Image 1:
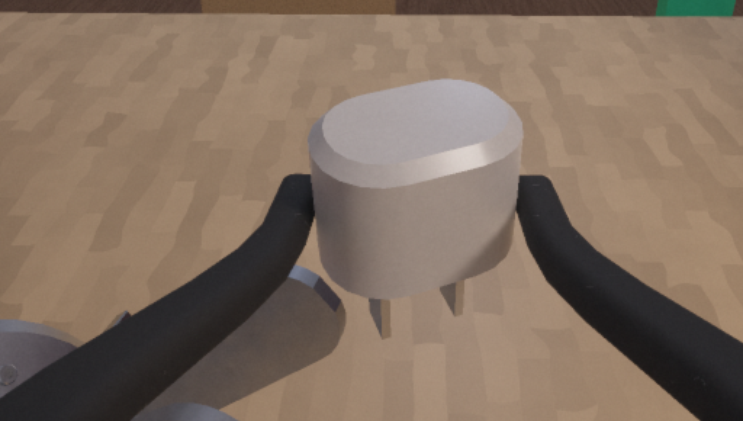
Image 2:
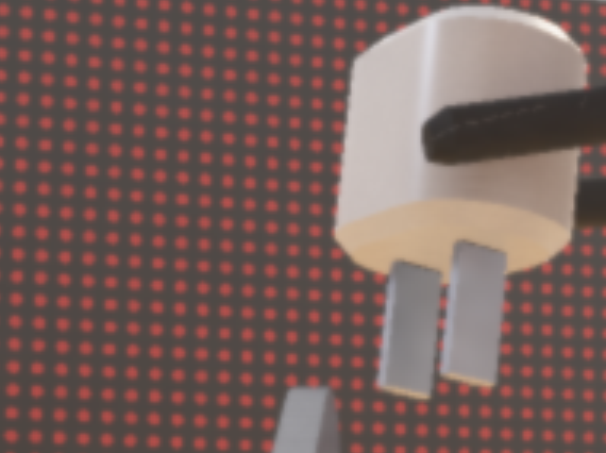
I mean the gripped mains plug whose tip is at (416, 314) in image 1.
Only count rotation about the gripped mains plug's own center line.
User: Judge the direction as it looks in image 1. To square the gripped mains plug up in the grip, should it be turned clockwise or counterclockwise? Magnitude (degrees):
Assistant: 22° clockwise
